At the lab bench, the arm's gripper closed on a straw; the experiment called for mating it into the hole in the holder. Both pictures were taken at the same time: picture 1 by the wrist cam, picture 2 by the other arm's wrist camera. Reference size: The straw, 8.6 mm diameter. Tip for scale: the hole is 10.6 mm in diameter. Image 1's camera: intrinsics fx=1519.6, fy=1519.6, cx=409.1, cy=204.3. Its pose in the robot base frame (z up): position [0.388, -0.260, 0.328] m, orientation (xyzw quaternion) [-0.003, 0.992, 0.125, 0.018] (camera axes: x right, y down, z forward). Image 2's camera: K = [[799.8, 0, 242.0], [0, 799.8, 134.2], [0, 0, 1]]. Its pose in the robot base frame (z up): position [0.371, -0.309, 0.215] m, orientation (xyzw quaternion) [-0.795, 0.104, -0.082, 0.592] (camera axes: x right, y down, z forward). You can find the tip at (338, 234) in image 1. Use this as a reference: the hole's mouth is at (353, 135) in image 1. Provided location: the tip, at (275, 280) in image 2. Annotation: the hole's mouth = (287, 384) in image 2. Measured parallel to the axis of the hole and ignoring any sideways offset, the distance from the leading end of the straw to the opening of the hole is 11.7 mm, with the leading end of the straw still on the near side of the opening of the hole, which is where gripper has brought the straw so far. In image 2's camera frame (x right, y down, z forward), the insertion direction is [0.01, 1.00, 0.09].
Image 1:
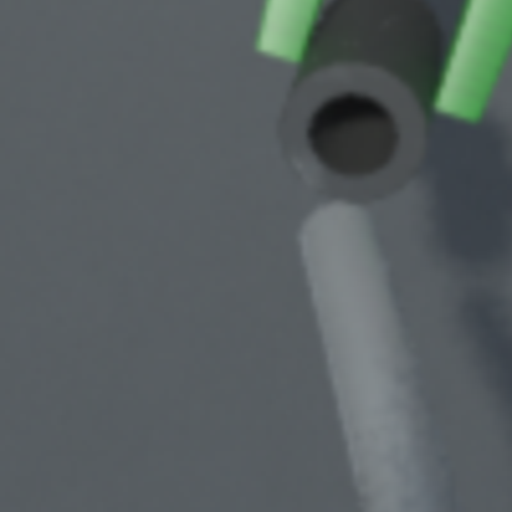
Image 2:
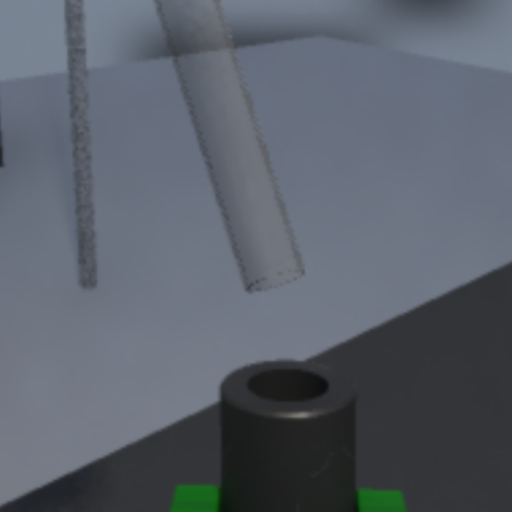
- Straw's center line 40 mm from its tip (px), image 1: (407, 489)
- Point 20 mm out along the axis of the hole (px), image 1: (332, 209)
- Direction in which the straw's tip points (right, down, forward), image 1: [-0.19, -0.56, 0.81]
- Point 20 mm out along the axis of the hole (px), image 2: (287, 231)
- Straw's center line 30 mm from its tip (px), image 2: (208, 70)
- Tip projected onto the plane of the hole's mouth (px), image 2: (275, 363)
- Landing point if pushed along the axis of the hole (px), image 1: (349, 191)
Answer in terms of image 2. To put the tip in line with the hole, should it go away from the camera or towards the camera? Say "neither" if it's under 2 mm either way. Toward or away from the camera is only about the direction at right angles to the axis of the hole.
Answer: Towards
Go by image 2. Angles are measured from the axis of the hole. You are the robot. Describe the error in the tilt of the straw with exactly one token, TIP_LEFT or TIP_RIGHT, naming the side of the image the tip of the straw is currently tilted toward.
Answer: TIP_RIGHT
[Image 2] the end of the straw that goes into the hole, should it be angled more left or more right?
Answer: left
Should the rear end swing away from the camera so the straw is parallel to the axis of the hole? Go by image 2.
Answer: No
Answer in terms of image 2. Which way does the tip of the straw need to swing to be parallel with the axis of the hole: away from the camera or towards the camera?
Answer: Away
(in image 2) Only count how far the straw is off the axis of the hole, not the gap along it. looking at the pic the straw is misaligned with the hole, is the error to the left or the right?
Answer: to the left
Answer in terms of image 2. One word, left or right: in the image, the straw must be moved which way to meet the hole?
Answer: right
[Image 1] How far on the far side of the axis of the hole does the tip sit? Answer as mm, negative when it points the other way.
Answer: 7.1
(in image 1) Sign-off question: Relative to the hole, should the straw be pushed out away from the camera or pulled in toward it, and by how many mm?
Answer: In toward the camera, 7.1 mm
